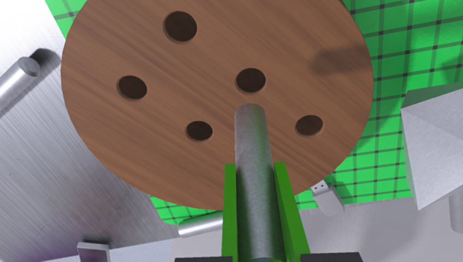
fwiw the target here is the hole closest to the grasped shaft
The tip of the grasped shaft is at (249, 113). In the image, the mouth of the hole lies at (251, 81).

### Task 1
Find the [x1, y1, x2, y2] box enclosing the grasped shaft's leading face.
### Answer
[238, 104, 261, 122]
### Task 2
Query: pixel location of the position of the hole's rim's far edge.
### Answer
(251, 94)
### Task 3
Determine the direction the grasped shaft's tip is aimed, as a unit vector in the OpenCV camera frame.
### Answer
[-0.01, -0.63, 0.78]
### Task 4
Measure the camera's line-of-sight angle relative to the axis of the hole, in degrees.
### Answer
31°
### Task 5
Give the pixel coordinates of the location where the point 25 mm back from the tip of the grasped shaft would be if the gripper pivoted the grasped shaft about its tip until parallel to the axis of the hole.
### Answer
(250, 149)
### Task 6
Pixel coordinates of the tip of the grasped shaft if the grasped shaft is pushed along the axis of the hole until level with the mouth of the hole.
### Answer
(249, 74)
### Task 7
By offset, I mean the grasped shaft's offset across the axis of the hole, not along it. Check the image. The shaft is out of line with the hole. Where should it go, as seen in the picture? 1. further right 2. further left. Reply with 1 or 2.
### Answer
1
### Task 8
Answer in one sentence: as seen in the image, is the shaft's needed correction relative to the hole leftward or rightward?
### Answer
Its needed correction is rightward.
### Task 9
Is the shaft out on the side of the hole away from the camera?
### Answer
No
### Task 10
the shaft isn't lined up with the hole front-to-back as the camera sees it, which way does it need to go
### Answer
back, away from the camera
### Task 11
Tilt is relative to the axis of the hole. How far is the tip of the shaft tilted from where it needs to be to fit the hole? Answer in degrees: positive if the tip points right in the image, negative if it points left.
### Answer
-2°
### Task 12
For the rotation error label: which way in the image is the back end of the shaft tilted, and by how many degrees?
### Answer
Right, 2°
